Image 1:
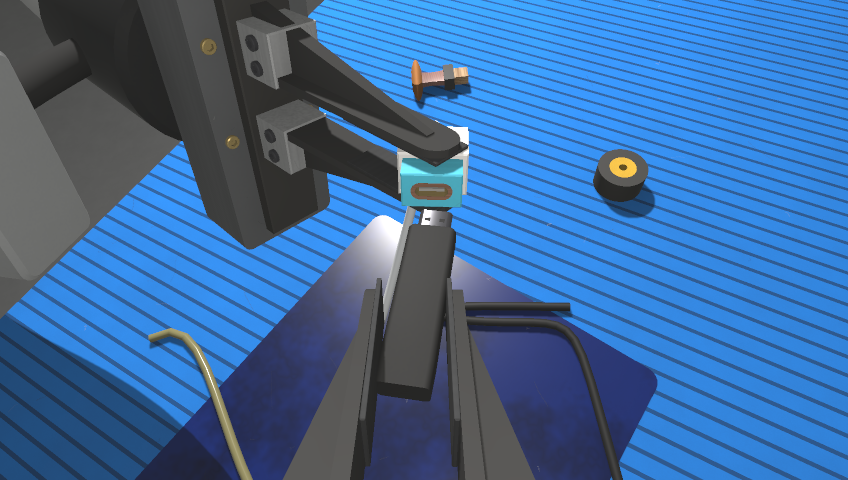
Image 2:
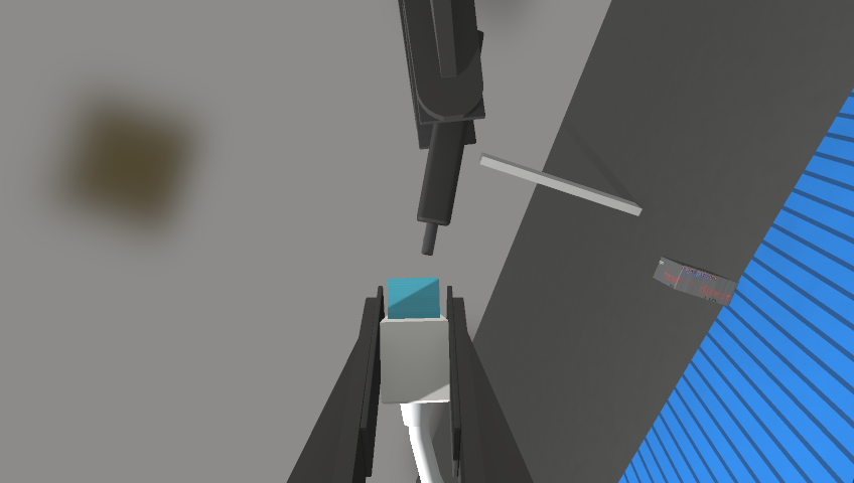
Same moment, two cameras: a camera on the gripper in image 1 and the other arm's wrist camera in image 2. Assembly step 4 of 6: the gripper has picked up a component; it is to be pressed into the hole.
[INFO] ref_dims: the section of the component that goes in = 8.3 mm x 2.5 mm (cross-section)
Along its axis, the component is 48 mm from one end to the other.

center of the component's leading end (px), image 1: (436, 213)
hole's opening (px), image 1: (431, 191)
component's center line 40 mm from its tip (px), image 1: (409, 355)
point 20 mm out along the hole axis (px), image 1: (427, 240)
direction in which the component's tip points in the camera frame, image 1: [0.16, -0.77, 0.62]
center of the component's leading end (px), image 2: (426, 254)
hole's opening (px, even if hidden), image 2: (413, 278)
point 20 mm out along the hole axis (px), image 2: (411, 186)
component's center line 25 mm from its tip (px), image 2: (447, 141)
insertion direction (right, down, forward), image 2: [0.02, 0.99, -0.10]
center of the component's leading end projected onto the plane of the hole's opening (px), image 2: (427, 278)
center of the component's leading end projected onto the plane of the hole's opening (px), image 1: (437, 201)
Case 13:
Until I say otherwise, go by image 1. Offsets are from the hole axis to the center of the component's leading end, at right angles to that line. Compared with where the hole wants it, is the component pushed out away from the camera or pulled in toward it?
Pushed out
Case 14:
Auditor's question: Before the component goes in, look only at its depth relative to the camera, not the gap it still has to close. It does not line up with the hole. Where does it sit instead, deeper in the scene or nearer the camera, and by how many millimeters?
Deeper in the scene, 3.0 mm
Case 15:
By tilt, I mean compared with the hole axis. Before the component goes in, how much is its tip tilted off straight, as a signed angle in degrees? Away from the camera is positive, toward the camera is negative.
-12°
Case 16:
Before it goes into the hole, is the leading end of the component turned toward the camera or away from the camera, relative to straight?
toward
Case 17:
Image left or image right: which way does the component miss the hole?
Image right
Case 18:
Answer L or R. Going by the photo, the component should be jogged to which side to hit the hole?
L
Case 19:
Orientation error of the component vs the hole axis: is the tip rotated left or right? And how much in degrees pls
right, 6°
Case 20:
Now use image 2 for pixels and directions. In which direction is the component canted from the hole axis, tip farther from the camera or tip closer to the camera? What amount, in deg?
farther, 6°
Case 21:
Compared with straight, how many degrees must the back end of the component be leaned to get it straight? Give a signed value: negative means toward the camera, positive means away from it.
+6°
